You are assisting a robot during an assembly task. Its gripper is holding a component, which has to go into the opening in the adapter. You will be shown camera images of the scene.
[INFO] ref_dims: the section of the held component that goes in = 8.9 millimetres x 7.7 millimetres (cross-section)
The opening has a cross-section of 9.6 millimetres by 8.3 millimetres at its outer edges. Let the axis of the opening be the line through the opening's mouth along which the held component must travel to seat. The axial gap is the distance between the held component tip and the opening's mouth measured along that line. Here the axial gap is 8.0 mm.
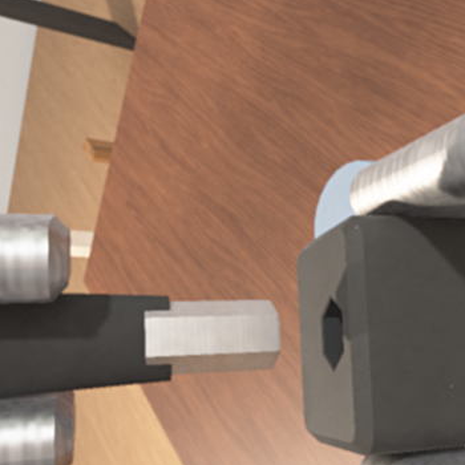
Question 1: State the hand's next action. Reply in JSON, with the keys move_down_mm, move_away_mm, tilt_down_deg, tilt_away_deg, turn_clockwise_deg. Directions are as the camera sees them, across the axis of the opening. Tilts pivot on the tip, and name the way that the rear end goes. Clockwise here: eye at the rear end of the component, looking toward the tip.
{"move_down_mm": 0.1, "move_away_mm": 0.1, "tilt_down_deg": 0, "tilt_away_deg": 0, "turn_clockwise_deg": 0}
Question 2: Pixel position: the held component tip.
(272, 334)
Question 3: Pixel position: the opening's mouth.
(331, 333)
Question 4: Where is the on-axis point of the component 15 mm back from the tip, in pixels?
(151, 338)
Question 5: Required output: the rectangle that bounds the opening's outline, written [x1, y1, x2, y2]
[321, 298, 343, 367]
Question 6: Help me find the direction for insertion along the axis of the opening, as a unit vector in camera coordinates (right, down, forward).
[0.94, -0.02, 0.33]
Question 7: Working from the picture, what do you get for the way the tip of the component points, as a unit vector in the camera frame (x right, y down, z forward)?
[0.94, -0.02, 0.33]
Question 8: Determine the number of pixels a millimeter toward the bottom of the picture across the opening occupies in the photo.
7.6
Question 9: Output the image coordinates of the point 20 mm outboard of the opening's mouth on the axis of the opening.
(176, 338)
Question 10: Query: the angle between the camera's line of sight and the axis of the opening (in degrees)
71
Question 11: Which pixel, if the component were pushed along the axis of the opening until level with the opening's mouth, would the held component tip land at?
(332, 332)
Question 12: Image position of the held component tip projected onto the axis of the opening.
(272, 335)
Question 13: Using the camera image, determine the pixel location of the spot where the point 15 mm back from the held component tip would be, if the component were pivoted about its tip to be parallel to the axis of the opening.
(151, 338)
